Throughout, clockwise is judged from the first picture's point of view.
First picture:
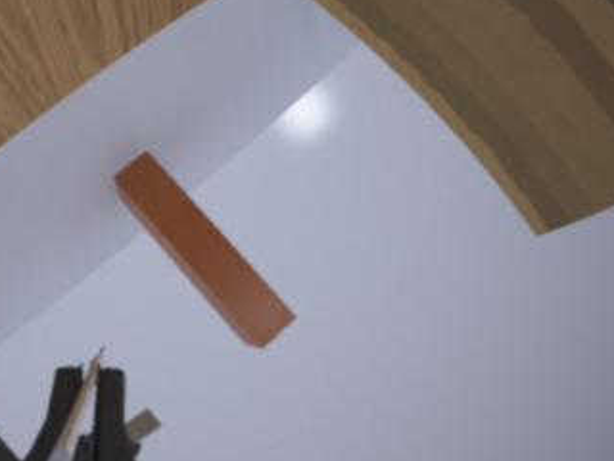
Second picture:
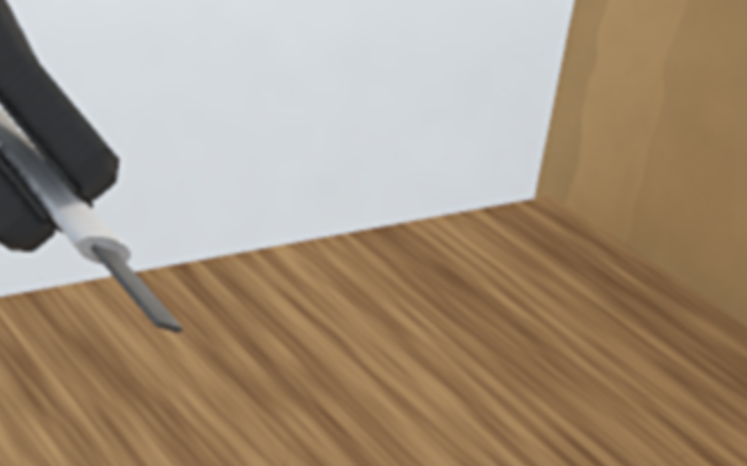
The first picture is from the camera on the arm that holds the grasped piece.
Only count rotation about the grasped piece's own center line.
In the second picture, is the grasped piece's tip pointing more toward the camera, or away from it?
toward
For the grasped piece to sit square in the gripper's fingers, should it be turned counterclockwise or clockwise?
counterclockwise
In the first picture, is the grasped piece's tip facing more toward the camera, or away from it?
away
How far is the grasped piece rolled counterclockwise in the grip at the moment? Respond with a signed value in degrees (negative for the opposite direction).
-19
